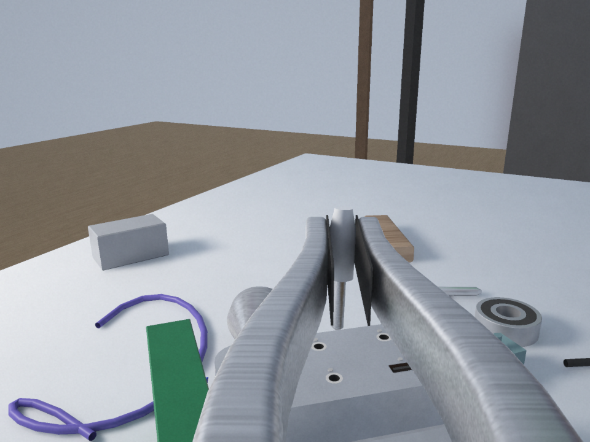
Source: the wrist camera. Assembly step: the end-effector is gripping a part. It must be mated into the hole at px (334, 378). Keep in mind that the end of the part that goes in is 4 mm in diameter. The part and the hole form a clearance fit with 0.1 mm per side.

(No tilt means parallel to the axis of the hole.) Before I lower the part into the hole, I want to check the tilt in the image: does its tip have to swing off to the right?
Yes
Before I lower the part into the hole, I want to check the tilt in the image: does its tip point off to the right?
No
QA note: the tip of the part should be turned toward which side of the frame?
Right
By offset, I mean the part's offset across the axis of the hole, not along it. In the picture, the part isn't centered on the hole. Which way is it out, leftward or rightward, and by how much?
Rightward, 1 mm
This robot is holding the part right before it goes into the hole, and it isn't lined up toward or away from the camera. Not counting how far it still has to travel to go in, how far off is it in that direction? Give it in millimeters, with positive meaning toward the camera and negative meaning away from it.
+12 mm
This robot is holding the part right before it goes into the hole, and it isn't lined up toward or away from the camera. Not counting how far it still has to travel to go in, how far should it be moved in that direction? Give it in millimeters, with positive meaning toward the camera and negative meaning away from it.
-12 mm
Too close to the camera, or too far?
Too close.
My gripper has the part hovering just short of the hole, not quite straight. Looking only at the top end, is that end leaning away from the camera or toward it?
Away from the camera.
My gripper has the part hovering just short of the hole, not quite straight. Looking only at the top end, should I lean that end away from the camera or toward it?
Toward the camera.
